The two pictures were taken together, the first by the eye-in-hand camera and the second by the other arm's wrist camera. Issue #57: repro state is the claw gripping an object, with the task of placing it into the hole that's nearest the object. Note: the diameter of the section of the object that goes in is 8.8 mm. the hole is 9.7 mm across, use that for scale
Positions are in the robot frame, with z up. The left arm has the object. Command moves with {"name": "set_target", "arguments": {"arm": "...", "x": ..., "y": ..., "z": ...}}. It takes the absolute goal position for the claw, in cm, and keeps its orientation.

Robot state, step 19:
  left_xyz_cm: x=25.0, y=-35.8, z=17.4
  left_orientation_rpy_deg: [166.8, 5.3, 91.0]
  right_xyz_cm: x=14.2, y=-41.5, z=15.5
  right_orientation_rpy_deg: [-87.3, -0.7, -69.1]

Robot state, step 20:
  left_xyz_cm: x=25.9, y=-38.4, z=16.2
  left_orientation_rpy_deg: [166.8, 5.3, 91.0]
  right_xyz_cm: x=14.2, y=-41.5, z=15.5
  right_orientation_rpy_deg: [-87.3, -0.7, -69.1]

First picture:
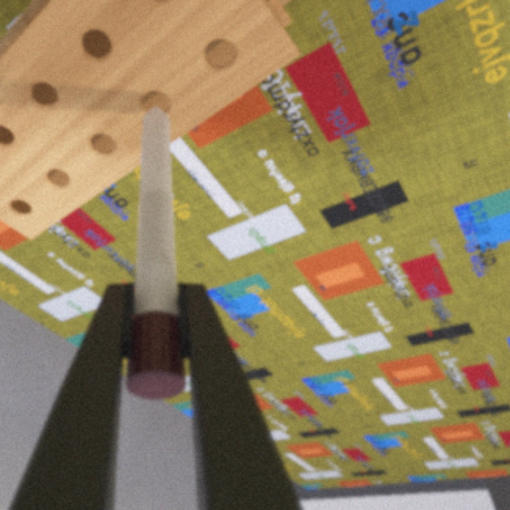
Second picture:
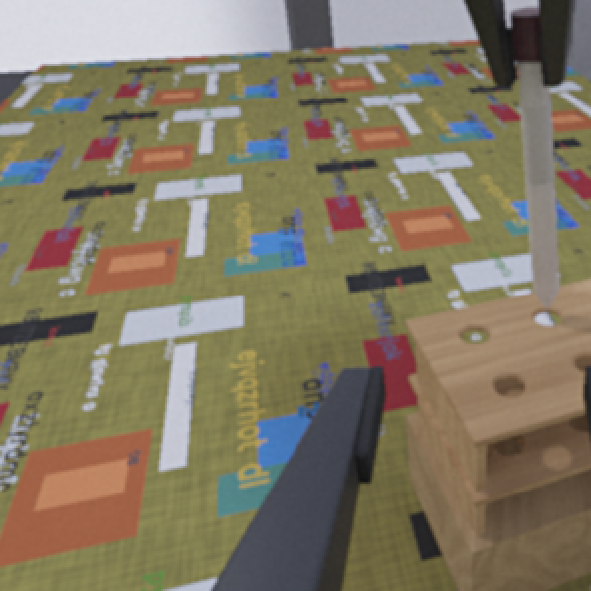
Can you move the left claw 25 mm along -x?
{"name": "set_target", "arguments": {"arm": "left", "x": 23.4, "y": -38.4, "z": 16.2}}
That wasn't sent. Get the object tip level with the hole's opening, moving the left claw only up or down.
{"name": "set_target", "arguments": {"arm": "left", "x": 25.9, "y": -38.4, "z": 15.8}}
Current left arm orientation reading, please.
[166.8, 5.3, 91.0]
